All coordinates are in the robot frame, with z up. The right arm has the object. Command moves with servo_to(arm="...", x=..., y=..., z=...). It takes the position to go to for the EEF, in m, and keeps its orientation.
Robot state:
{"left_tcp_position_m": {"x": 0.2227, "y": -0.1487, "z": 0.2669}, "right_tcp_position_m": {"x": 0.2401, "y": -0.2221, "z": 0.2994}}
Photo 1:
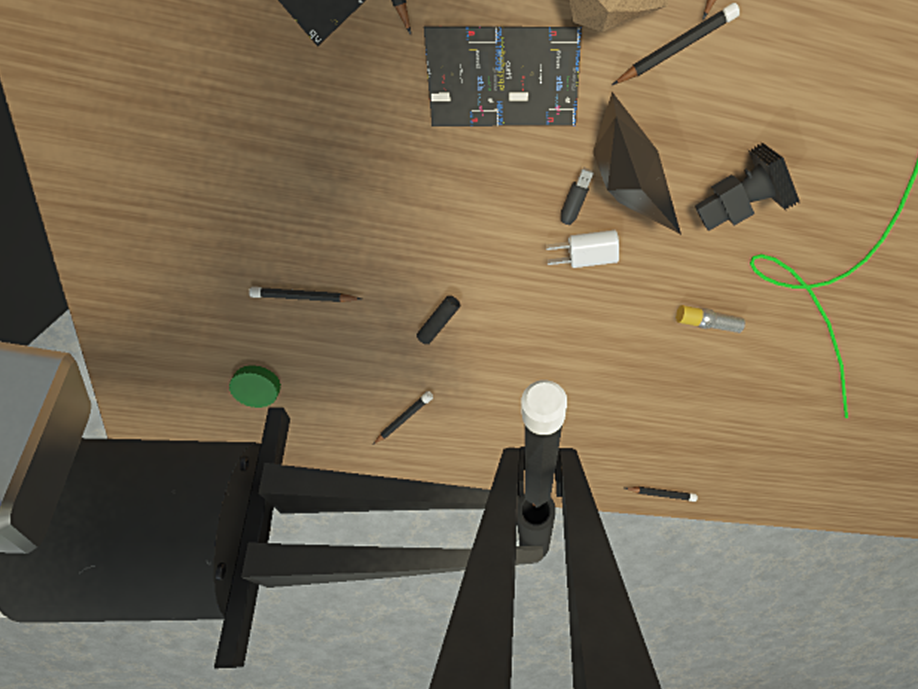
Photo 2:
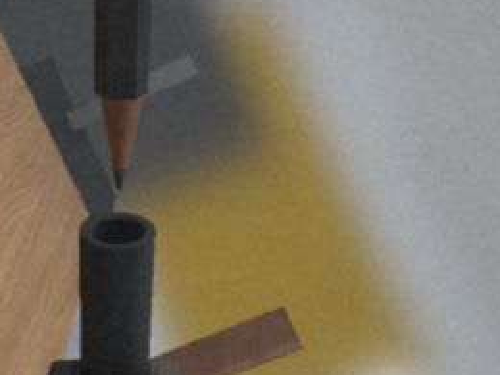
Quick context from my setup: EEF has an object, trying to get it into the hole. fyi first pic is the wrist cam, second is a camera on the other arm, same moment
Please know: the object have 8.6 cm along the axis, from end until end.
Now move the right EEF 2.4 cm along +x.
servo_to(arm="right", x=0.2641, y=-0.2221, z=0.2994)
